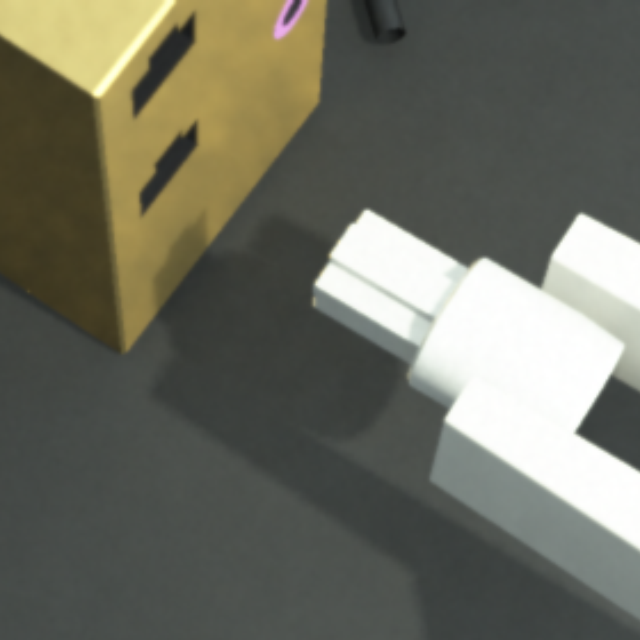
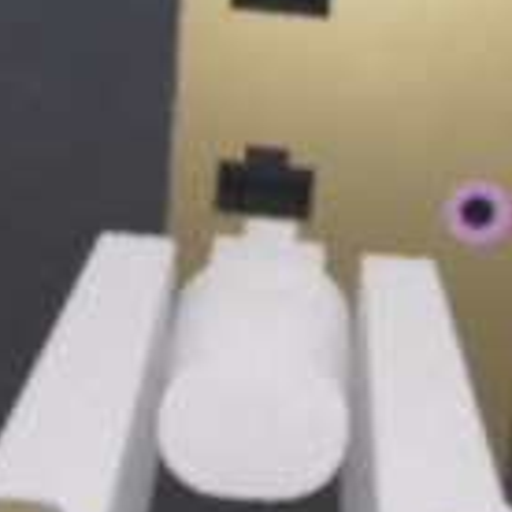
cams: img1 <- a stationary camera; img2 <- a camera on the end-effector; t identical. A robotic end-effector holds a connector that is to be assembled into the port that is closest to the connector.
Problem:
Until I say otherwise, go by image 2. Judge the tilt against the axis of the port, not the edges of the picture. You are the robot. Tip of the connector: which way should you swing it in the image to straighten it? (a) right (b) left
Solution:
a
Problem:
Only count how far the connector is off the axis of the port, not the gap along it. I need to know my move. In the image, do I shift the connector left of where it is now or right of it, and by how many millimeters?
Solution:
Left of it, 2 mm
